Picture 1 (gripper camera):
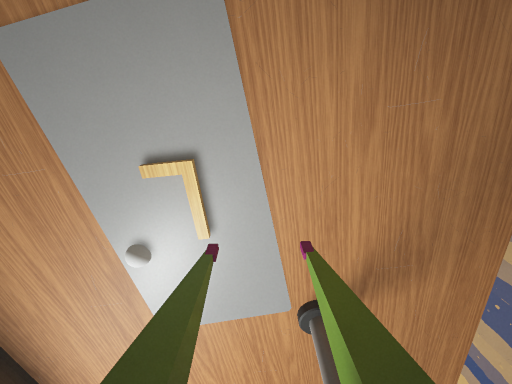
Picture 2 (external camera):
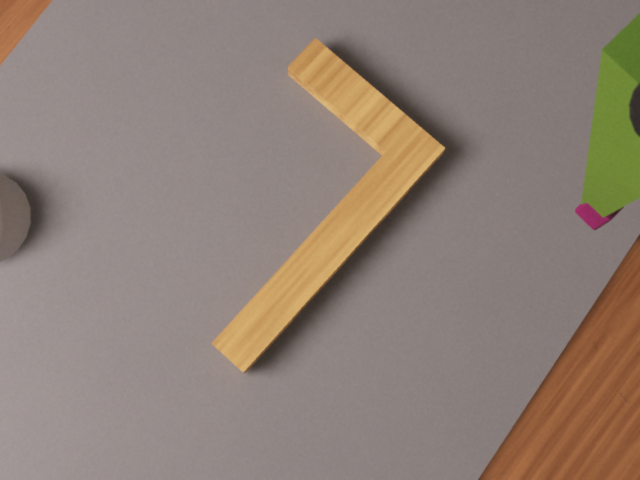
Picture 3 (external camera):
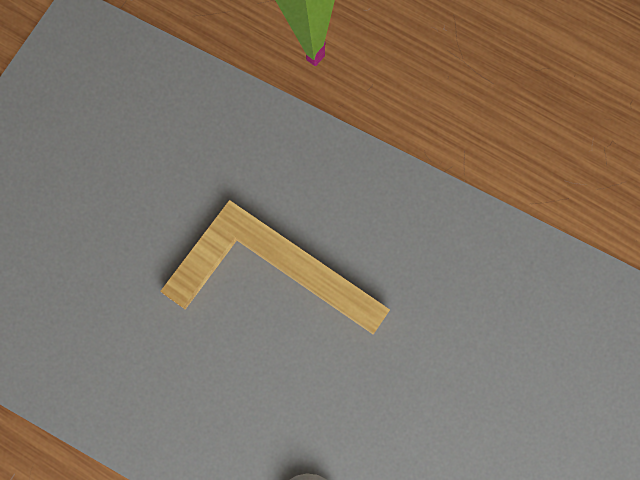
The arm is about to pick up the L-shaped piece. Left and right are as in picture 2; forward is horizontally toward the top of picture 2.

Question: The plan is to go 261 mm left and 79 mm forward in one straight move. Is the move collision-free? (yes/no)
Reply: yes
